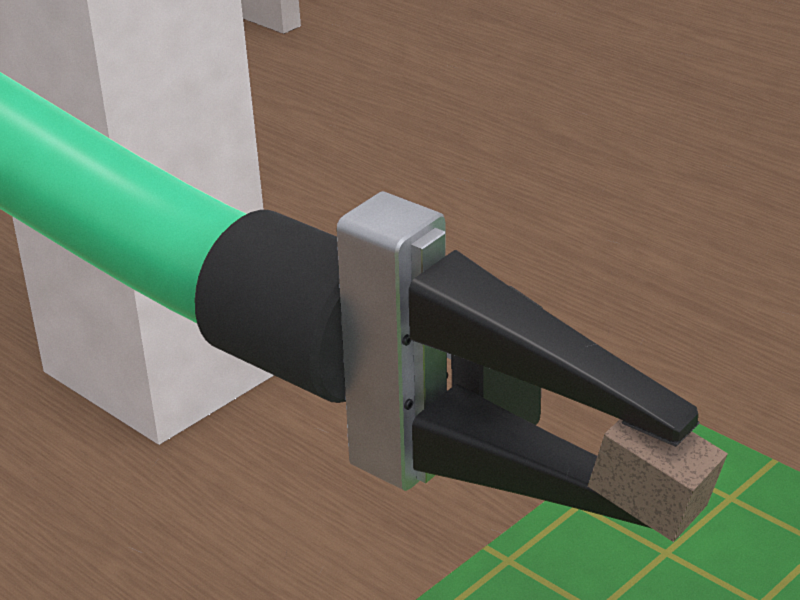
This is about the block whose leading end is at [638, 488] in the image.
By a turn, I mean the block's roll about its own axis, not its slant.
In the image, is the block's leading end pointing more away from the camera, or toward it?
Toward

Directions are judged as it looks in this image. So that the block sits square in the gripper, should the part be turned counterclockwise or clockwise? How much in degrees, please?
12.5° counterclockwise

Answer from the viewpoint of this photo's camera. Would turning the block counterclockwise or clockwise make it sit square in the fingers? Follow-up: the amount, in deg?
12.5° counterclockwise
